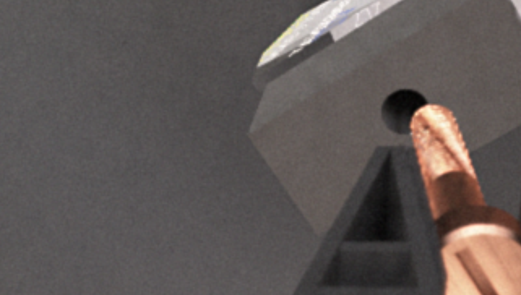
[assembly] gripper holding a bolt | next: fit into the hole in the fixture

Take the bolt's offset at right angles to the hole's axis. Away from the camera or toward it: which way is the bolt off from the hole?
toward
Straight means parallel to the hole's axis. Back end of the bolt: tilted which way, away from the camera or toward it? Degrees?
Away from the camera, 3°
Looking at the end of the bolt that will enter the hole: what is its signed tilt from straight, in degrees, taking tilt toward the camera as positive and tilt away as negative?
3°
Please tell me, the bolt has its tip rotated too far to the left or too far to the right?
Too far to the left.
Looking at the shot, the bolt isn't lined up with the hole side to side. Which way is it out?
Right
